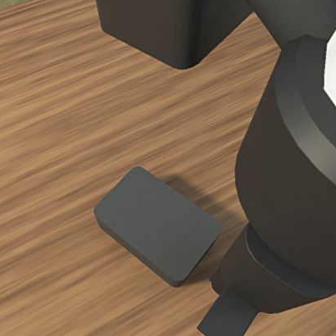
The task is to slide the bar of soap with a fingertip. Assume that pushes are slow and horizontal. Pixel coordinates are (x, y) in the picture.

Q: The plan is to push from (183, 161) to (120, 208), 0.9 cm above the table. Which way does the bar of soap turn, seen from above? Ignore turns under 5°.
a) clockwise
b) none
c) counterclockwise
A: c
